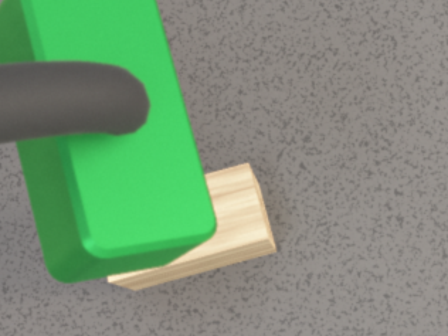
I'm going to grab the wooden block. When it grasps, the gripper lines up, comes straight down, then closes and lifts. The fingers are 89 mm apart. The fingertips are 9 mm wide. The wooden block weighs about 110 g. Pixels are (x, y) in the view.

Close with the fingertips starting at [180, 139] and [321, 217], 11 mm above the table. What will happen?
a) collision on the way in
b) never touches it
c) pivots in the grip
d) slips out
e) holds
d
